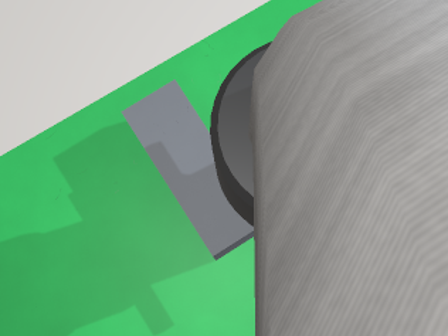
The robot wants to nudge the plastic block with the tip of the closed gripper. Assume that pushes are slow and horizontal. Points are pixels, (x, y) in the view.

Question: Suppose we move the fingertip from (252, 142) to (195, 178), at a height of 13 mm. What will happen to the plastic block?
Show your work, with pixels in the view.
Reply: In the view, it goes mostly left.
The center of mass is at (196, 174).
The push's line passes through the center of mass.
Pushing left, through the center of mass, slides it with almost no turn.
Answer: It slides along with almost no turn.
